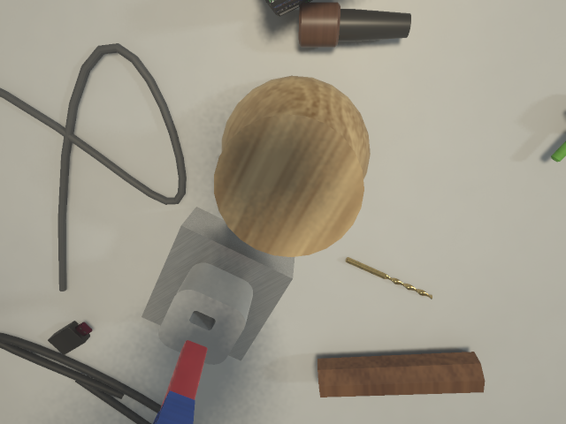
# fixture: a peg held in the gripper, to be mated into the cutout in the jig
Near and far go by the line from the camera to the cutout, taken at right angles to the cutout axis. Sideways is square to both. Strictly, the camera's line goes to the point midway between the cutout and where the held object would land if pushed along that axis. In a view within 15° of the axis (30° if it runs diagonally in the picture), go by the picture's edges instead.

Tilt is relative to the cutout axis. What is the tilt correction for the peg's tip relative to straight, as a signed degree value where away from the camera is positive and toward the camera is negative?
-7°

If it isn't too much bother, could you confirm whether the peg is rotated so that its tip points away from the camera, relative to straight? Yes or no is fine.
Yes

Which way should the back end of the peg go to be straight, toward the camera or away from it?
Away from the camera, by 7°.

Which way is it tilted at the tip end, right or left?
left

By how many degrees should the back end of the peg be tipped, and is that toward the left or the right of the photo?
4°, toward the left.

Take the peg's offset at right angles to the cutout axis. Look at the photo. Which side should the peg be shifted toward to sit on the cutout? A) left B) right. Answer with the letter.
A

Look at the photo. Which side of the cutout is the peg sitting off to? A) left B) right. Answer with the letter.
B

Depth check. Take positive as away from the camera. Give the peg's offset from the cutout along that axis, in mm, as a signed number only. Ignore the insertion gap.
+2

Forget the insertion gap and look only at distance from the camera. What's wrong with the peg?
Too far from the camera.
